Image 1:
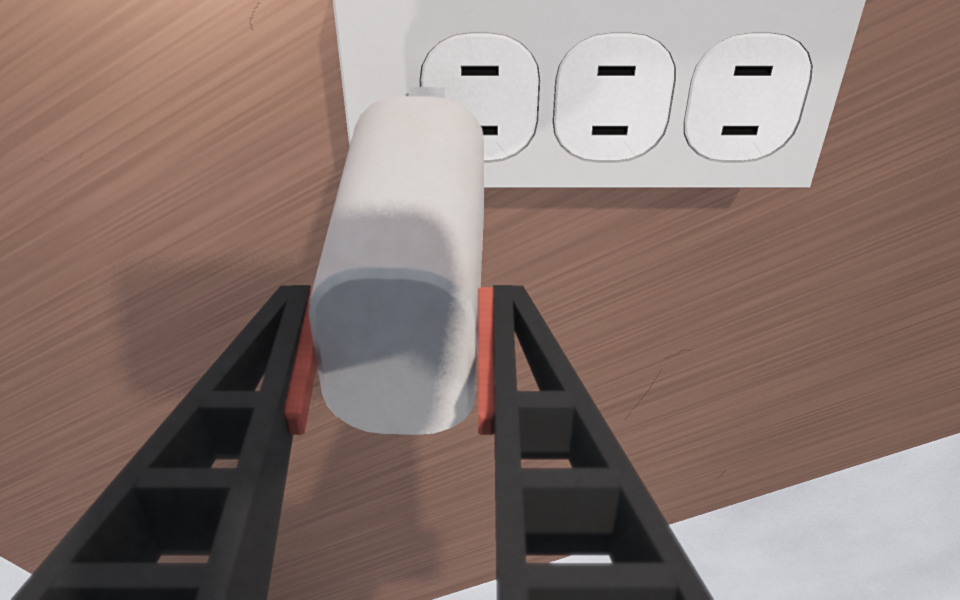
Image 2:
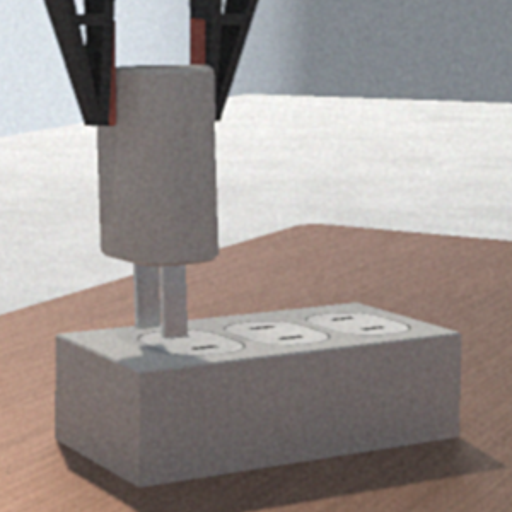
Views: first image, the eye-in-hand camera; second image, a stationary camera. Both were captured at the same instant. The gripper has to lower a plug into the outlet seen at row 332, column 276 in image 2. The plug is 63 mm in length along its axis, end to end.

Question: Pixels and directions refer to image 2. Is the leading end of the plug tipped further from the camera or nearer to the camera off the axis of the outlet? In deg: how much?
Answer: 0°
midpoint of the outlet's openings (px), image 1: (613, 101)

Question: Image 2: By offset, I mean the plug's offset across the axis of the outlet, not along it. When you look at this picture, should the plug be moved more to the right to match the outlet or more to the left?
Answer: right

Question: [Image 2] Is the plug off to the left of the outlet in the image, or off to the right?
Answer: It's off to the left.

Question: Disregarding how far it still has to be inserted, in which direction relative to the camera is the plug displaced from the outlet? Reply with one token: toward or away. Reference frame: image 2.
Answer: toward

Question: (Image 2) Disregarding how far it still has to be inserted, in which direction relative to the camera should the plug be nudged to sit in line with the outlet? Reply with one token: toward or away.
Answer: away
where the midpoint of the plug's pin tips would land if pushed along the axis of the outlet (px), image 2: (161, 347)
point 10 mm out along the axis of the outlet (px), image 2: (277, 292)
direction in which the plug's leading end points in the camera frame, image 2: [0.04, 1.00, 0.06]
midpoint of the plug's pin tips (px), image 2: (161, 332)

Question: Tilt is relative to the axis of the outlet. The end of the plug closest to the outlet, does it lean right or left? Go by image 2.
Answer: It leans right.

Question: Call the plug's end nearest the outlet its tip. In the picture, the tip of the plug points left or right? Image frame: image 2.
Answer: right

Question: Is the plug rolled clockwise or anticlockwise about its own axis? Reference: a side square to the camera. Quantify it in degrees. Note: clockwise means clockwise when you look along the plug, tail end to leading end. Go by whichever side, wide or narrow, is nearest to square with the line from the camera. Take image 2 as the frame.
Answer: anticlockwise, 30°
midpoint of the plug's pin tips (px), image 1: (429, 120)
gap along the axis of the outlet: 3.6 mm
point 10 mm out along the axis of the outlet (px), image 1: (619, 130)
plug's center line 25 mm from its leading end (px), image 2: (157, 228)
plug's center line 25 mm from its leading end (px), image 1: (418, 198)
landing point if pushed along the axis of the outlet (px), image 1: (429, 110)

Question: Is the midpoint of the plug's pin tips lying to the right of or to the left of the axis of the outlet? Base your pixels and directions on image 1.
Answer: left
